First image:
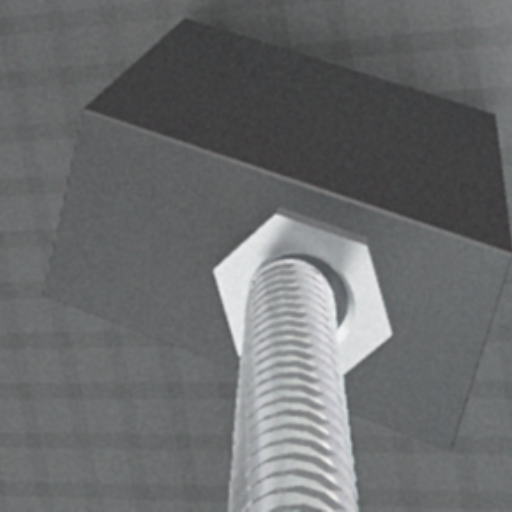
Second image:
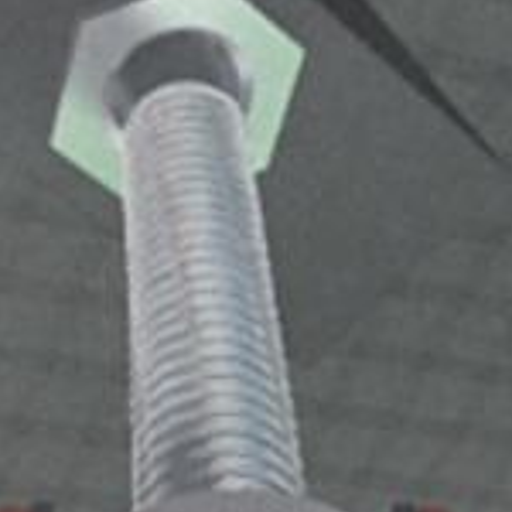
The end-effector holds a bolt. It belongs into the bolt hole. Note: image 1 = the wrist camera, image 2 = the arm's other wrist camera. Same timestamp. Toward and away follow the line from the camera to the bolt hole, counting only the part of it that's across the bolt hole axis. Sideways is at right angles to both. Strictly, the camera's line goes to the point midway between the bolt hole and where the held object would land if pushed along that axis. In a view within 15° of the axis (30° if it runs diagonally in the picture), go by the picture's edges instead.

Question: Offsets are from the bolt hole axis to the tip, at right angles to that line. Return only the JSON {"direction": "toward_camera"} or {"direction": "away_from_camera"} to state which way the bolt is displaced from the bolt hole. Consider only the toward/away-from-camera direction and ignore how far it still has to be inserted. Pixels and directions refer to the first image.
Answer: {"direction": "toward_camera"}
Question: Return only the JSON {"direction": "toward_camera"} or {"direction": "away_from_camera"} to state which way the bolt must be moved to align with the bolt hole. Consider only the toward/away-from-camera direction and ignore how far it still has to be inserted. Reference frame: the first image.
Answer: {"direction": "away_from_camera"}
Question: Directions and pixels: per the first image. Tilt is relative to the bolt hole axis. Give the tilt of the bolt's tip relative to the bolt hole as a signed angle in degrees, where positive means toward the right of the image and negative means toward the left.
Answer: -9°
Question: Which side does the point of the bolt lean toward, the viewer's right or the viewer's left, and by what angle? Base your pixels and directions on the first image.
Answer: The viewer's left, 9°
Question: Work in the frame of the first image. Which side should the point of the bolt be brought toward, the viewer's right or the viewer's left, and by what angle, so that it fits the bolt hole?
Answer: The viewer's right, 9°
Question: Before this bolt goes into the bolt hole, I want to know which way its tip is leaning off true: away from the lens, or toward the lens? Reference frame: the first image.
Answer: Away from the lens
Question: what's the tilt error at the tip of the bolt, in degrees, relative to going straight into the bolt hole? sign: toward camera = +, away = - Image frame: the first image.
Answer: -9°
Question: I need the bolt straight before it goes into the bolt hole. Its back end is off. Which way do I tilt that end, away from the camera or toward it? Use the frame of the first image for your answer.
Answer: Away from the camera.
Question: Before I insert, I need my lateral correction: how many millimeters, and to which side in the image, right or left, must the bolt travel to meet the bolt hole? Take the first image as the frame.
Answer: 2.1 mm, right
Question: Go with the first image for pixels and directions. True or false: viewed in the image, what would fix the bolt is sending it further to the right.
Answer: True
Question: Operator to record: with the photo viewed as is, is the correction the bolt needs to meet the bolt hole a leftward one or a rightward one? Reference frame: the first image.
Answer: Rightward
